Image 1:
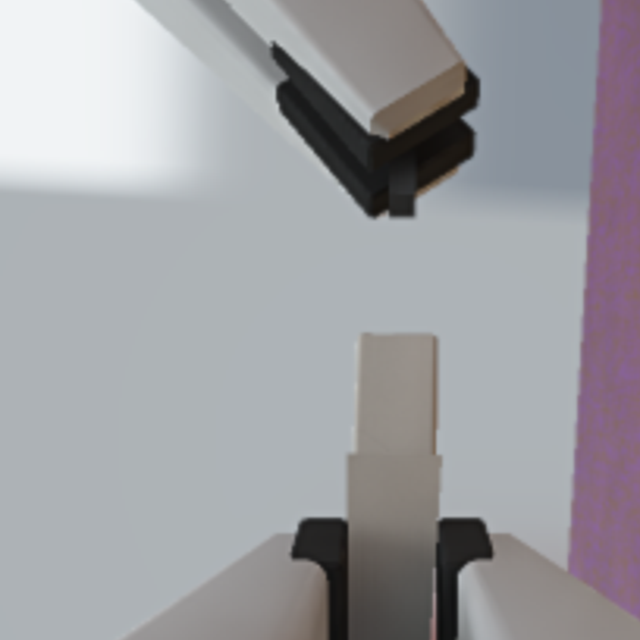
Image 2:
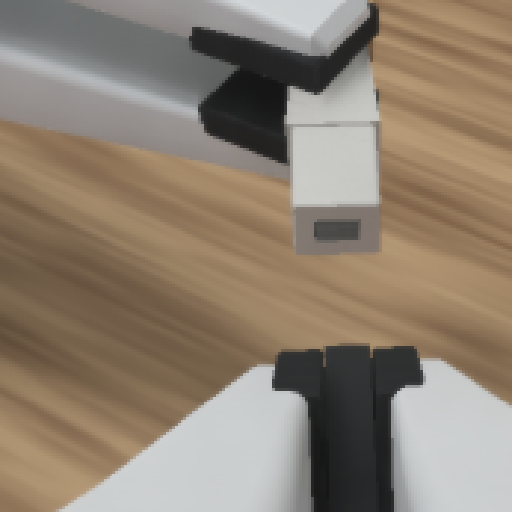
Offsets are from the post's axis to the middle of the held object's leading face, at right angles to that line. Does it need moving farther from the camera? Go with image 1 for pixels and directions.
Yes.
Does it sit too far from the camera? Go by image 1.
No.
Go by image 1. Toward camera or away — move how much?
0.9 mm away from the camera.
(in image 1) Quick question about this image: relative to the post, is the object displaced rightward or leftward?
It's displaced leftward.
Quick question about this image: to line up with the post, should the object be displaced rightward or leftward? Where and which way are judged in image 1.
It should be displaced rightward.
